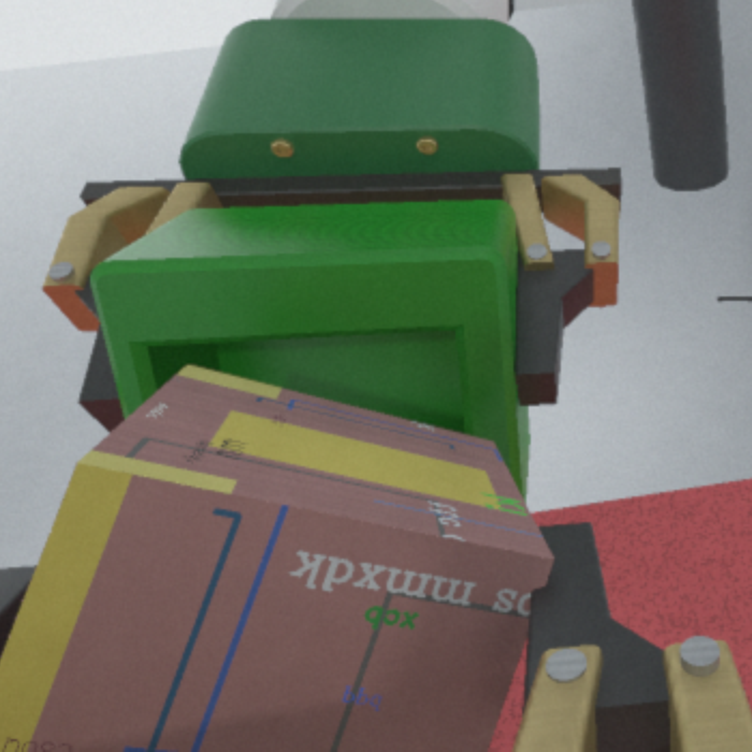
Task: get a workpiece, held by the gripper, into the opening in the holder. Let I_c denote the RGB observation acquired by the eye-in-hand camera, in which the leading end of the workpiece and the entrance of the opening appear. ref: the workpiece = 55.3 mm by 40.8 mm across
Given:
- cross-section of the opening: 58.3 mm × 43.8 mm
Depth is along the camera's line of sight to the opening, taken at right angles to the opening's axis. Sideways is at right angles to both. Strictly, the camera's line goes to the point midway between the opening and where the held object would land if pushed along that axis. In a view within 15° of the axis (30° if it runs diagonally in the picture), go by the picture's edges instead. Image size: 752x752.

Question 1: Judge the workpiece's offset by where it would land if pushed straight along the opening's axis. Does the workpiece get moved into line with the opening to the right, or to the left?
left

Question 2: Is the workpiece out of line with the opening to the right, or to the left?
right

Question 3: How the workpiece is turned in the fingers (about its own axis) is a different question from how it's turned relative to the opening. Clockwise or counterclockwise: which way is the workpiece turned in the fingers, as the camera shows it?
clockwise

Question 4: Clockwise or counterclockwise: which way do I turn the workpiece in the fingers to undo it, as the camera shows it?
counterclockwise

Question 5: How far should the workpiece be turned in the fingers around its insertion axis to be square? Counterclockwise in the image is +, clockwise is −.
22°

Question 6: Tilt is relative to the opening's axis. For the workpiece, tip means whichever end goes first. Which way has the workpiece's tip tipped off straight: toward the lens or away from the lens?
Away from the lens, by 19°.

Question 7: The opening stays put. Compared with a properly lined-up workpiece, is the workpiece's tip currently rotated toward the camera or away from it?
The tip is rotated 19° away from the camera.

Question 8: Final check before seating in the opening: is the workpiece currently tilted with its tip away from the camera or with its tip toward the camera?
It is tilted with its tip 19° away from the camera.

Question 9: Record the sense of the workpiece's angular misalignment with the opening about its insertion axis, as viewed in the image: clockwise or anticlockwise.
clockwise

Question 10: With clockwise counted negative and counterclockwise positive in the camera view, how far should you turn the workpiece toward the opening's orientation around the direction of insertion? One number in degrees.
+24°

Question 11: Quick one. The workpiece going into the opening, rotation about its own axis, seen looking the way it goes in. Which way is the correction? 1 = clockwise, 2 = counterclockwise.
2

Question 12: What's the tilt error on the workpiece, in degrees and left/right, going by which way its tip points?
5° left

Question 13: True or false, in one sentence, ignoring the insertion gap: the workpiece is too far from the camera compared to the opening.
True, it is too far from the camera.

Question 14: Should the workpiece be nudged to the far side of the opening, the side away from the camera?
No

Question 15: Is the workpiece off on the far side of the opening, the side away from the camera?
Yes
